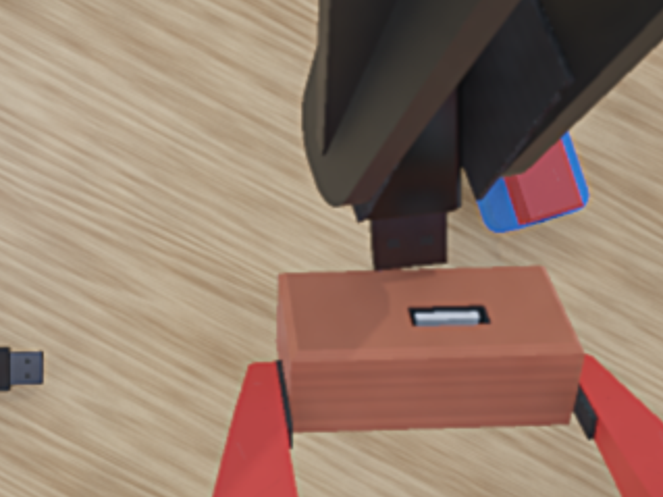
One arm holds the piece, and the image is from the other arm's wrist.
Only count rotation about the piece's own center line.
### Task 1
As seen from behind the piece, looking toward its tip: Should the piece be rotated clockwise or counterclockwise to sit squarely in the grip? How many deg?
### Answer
16° counterclockwise

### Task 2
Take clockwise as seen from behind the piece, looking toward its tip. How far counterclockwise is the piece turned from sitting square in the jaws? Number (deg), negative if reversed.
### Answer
-16
